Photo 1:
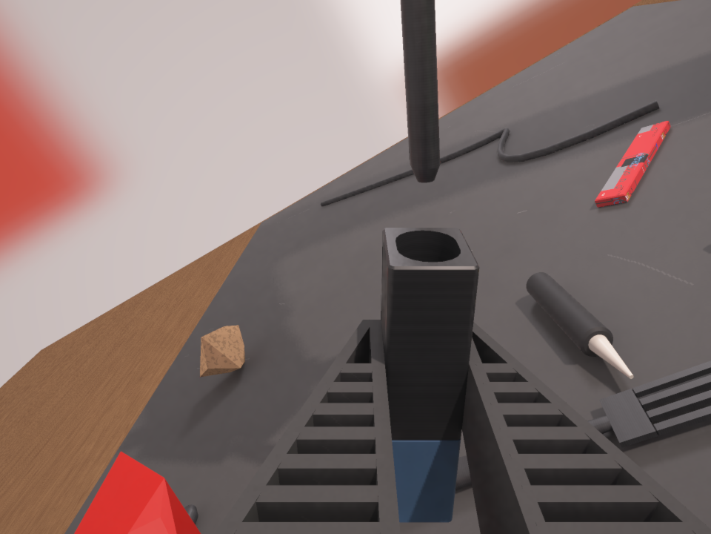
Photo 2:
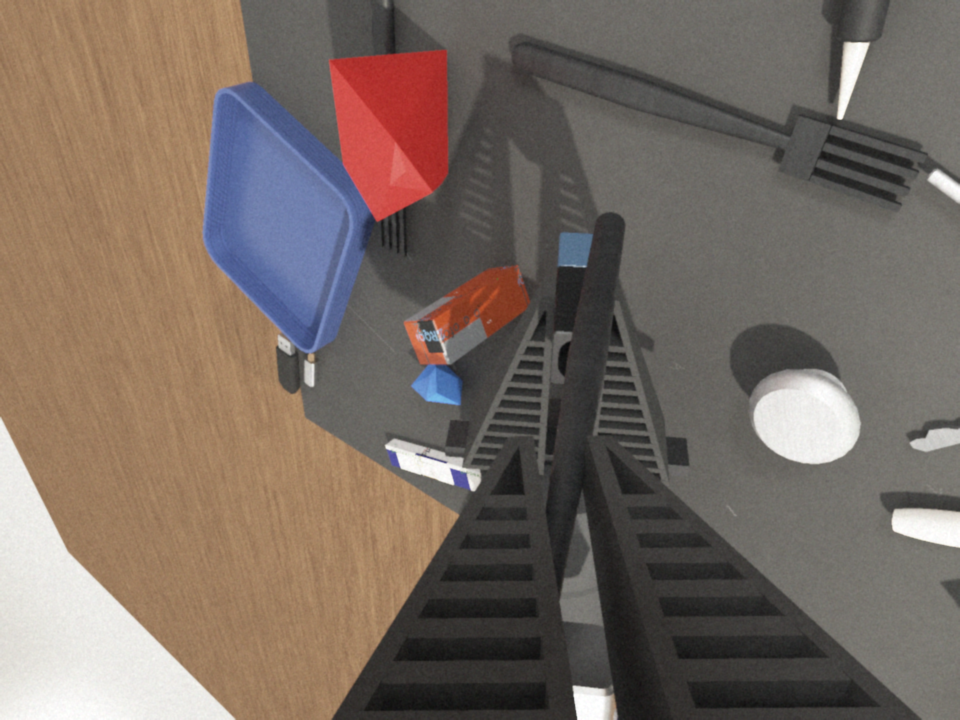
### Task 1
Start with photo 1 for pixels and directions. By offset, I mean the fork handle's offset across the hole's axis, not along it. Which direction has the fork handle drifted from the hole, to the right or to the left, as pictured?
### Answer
It has drifted to the left.
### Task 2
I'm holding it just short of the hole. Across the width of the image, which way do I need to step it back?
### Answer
To the right.
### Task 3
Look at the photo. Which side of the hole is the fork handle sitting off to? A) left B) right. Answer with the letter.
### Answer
A
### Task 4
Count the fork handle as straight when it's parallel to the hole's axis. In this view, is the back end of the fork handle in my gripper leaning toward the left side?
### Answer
Yes
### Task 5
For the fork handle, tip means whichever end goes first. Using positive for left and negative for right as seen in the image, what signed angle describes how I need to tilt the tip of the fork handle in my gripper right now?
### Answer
6°
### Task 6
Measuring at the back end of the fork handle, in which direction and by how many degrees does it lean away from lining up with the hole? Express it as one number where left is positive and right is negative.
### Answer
+6°
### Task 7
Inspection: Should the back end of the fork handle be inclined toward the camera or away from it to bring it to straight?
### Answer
The back end should be inclined 2° away from the camera.
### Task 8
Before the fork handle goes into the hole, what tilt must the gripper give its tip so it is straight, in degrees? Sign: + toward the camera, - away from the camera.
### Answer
+2°
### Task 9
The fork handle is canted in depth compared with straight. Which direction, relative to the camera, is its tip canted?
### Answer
Away from the camera
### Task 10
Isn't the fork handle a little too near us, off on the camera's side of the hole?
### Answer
No
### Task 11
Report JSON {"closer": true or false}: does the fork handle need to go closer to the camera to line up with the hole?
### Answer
{"closer": true}
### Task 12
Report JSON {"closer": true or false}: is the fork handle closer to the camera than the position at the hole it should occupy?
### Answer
{"closer": false}
